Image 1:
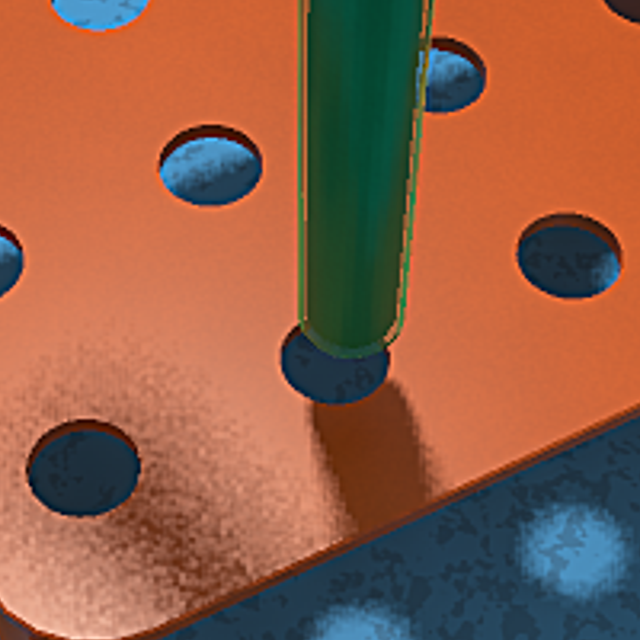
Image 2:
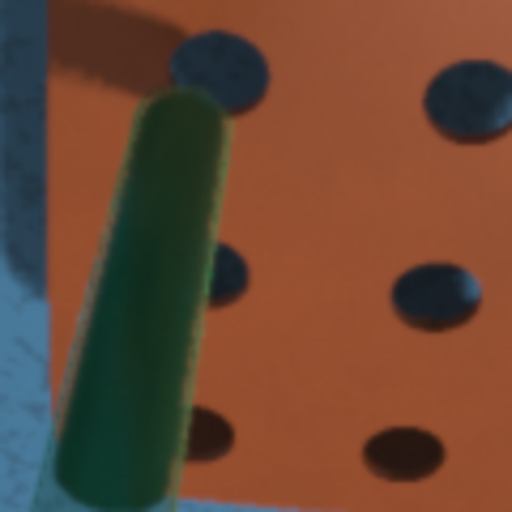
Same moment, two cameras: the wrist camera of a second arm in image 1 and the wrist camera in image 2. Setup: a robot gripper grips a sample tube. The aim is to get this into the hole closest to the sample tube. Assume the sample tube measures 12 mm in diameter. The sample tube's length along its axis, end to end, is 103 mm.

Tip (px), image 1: (350,318)
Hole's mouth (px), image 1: (334,357)
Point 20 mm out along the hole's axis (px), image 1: (340,252)
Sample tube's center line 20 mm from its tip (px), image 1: (356,202)
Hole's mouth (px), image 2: (218,75)
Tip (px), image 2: (183,122)
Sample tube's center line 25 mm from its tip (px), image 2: (157,249)
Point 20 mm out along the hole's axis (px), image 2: (202,164)
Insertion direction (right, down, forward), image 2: [0.01, -0.46, 0.89]
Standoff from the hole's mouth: 11.8 mm
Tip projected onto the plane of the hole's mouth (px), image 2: (194,72)
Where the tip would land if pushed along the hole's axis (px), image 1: (346,377)

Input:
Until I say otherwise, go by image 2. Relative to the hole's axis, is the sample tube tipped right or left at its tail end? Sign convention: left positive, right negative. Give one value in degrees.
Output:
0

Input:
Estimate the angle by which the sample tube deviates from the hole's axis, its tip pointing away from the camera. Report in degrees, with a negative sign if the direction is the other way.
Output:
1

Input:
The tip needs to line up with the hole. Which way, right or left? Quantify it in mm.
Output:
3.1 mm right

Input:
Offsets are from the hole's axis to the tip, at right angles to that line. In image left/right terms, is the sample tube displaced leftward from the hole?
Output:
Yes

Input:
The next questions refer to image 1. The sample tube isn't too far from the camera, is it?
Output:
No, it isn't.

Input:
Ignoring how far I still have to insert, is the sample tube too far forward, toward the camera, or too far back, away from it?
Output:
It's too far forward.
